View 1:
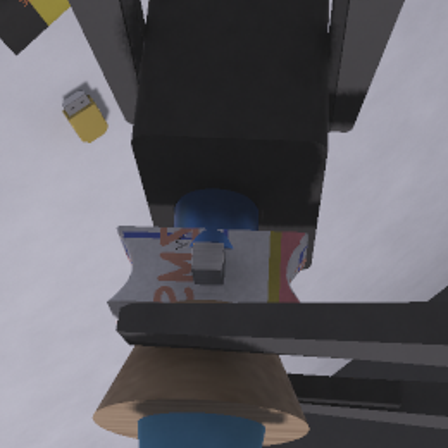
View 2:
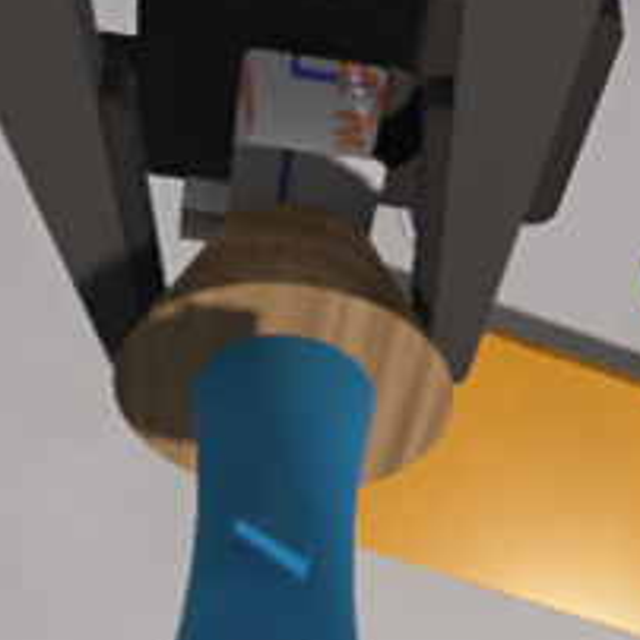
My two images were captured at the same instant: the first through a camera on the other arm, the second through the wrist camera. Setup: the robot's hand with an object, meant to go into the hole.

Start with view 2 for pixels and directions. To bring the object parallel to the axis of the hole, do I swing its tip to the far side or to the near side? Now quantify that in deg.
0 degrees
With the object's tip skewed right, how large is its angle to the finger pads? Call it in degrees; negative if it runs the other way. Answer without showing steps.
0
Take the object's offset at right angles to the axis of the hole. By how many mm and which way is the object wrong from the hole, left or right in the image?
6.5 mm left
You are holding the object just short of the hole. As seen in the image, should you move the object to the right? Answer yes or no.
Yes
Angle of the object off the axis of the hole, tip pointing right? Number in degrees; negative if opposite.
0
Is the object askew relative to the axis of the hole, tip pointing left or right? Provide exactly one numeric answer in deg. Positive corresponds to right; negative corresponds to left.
0
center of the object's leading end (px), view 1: (217, 208)
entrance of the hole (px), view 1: (218, 212)
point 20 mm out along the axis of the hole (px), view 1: (211, 315)
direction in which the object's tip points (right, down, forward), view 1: [0.03, -0.91, 0.41]
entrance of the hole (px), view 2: (360, 119)
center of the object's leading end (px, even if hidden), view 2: (302, 125)
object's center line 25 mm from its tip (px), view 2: (290, 296)
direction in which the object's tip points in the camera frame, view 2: [0.02, -0.87, 0.50]
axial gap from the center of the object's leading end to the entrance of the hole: 2.5 mm
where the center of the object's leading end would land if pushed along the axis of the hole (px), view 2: (302, 109)
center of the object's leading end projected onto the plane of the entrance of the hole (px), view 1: (218, 195)
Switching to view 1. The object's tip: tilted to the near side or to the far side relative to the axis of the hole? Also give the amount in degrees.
0 degrees
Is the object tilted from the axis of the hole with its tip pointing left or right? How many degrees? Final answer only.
0 degrees
